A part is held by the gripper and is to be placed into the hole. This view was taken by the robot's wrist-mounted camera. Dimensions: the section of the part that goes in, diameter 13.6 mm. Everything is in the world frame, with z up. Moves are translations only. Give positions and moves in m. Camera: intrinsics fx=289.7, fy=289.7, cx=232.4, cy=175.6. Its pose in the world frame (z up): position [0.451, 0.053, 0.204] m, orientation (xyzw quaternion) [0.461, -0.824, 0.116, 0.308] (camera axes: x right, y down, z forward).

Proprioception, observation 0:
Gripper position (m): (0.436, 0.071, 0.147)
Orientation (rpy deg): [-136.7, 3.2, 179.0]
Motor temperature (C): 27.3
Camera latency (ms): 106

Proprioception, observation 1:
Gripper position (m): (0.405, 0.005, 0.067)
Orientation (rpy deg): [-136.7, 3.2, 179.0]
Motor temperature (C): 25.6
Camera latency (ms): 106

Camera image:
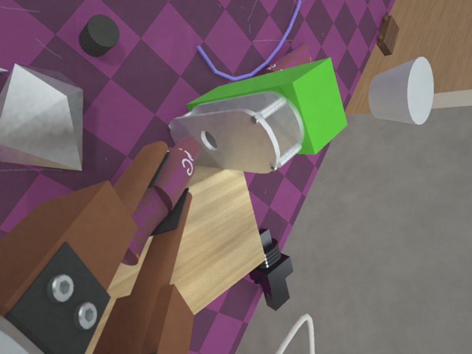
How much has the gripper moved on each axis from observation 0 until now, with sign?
(-0.031, -0.066, -0.080)
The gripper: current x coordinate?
0.405 m
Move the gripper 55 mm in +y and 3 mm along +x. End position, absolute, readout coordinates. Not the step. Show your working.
Now at (0.405, 0.005, 0.067)
Move by (0.003, 0.055, 0.000)
x: 0.405 + 0.003 = 0.408
y: 0.005 + 0.055 = 0.060
z: 0.067 + 0.000 = 0.067
So: (0.408, 0.060, 0.067)
